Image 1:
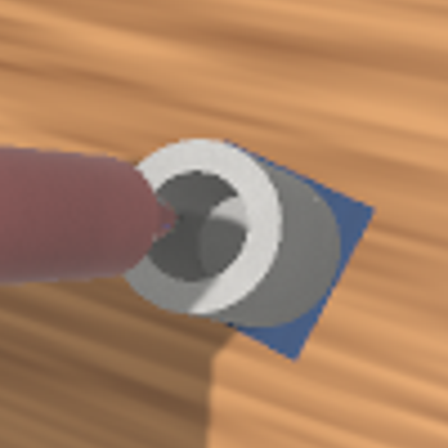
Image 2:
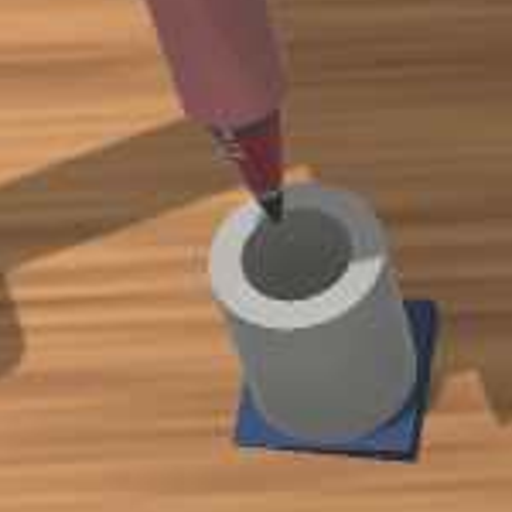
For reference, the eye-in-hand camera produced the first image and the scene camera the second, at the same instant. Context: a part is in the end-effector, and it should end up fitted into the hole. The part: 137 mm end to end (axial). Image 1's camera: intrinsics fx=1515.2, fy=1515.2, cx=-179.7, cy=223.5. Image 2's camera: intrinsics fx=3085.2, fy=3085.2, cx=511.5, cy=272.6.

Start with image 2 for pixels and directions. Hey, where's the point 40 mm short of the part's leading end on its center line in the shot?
(221, 44)
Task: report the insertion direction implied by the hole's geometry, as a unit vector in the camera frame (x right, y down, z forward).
[0.12, 0.57, 0.82]
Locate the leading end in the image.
(276, 219)
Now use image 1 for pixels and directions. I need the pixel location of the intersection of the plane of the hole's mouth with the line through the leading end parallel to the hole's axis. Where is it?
(201, 225)
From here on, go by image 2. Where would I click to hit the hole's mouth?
(296, 254)
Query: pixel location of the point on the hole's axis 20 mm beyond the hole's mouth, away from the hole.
(274, 182)
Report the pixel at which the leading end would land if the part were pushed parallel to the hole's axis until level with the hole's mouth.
(288, 257)
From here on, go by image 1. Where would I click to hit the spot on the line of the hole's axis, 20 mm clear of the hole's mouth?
(148, 211)
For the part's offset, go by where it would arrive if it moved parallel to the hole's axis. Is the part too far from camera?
No
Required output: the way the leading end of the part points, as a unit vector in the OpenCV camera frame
[0.56, 0.00, 0.83]
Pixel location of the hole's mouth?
(193, 226)
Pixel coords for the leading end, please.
(178, 217)
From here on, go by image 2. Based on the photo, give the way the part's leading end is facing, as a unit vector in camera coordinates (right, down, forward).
[0.15, 0.65, 0.74]
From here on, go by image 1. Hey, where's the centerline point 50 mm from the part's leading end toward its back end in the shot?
(41, 215)
